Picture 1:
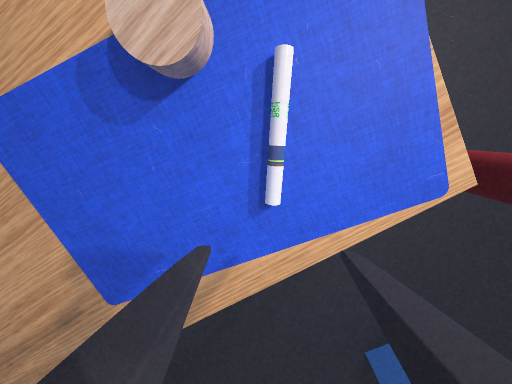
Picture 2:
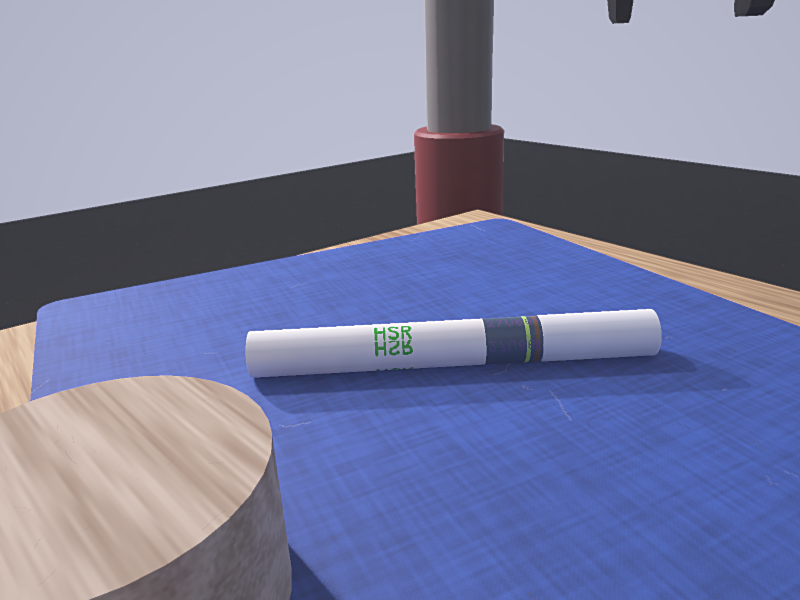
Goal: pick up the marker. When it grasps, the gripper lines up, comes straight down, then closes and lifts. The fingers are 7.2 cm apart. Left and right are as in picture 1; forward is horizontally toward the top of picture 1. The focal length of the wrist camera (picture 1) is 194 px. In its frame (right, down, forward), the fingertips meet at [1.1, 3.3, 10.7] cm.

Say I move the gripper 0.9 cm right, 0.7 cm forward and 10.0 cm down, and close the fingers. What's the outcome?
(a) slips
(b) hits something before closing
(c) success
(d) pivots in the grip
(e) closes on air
c
